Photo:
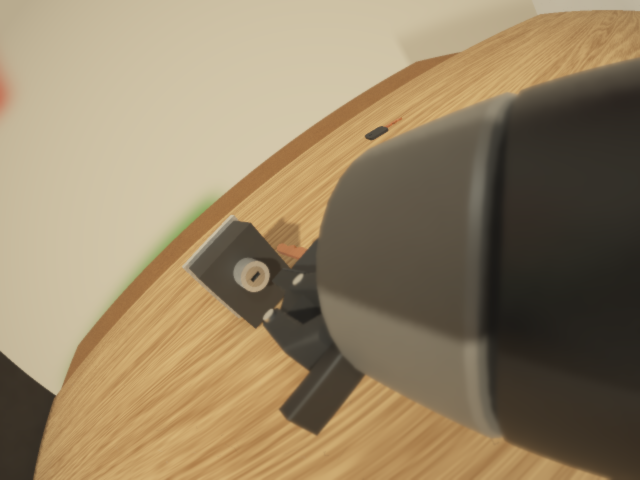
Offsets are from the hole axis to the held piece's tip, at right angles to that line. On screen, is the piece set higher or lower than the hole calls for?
higher
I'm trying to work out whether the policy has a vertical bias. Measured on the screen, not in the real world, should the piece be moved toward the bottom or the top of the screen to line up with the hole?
Bottom
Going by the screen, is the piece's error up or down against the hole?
The error is up on the screen.
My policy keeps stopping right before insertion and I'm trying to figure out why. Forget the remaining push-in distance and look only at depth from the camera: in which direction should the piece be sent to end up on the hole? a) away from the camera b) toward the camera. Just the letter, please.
b
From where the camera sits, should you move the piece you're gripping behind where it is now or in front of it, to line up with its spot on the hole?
In front
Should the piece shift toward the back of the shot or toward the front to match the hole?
Toward the front
